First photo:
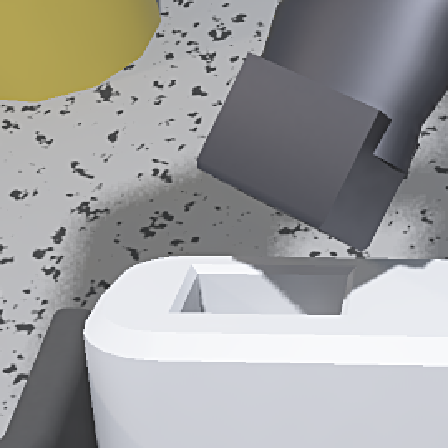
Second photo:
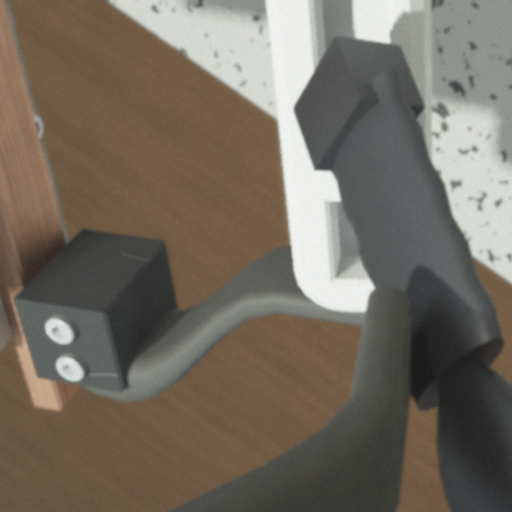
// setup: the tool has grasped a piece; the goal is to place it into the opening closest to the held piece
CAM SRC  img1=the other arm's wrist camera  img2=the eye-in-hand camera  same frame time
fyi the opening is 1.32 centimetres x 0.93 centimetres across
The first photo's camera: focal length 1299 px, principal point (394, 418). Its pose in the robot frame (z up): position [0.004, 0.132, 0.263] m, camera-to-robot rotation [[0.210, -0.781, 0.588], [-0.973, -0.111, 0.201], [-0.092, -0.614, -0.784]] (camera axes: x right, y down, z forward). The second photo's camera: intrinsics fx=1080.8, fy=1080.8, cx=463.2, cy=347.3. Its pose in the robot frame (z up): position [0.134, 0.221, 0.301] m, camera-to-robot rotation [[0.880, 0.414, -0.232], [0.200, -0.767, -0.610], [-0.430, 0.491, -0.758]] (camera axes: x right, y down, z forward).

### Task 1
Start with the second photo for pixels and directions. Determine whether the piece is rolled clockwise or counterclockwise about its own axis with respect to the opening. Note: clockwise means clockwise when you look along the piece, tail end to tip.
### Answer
Clockwise

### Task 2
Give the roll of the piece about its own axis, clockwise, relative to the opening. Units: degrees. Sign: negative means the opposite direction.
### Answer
+27.3

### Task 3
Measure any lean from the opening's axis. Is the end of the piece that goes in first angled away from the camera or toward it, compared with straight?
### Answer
toward

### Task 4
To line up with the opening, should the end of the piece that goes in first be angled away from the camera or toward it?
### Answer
away

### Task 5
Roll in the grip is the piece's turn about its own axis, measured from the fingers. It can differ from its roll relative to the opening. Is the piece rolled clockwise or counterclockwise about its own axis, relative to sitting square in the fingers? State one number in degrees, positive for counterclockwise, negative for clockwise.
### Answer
-32.7

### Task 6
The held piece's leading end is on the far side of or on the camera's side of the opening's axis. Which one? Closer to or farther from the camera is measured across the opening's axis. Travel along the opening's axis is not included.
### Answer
Far side

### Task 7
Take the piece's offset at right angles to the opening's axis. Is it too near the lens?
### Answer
No

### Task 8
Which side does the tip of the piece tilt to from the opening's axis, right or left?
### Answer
Left

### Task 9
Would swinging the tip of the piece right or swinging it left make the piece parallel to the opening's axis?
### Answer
Right
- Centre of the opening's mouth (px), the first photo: (265, 288)
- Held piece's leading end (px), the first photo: (280, 210)
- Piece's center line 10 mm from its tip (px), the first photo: (335, 99)
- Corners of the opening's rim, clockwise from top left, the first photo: (197, 266), (348, 269), (339, 312), (177, 309)
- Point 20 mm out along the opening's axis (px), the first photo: (253, 47)
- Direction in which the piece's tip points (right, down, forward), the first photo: [-0.45, 0.89, 0.08]
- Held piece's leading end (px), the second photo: (344, 74)
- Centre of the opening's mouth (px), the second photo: (352, 39)
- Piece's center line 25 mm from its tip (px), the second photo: (408, 243)
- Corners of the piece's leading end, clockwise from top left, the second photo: (335, 34), (396, 43), (352, 111), (293, 104)
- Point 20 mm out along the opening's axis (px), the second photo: (331, 110)
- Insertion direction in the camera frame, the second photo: [0.03, -0.62, 0.79]
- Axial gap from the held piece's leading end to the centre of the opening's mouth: 7.0 mm
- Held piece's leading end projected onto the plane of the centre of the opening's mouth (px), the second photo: (350, 51)
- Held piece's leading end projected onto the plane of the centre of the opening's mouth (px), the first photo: (284, 290)

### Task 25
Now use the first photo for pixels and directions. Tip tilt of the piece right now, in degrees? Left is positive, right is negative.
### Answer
+28.7°
